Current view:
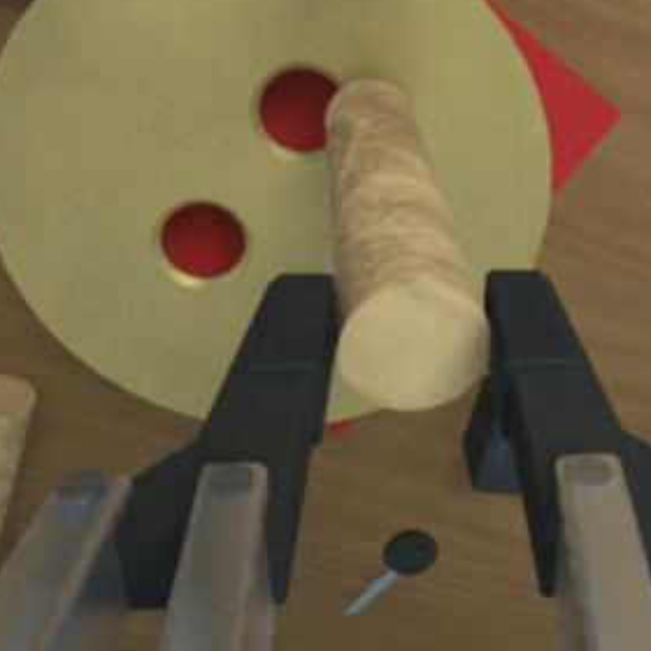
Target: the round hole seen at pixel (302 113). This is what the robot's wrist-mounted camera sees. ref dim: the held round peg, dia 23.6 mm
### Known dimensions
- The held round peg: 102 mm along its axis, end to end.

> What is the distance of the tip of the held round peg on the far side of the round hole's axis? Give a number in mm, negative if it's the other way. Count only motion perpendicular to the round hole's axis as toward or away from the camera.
0.2
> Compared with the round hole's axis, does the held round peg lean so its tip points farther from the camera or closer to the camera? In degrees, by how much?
closer, 4°
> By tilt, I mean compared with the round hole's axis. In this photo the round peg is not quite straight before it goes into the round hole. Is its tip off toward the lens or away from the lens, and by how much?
Toward the lens, 4°
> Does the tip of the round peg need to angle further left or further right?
Further right
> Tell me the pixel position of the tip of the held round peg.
[369, 120]
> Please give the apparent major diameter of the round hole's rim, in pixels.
90 px
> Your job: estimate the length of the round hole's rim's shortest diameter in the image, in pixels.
85 px
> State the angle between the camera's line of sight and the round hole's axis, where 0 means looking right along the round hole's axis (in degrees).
16°
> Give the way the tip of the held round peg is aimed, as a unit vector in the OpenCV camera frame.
[-0.14, -0.44, 0.89]
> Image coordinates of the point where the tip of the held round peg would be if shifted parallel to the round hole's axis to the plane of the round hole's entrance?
[369, 115]
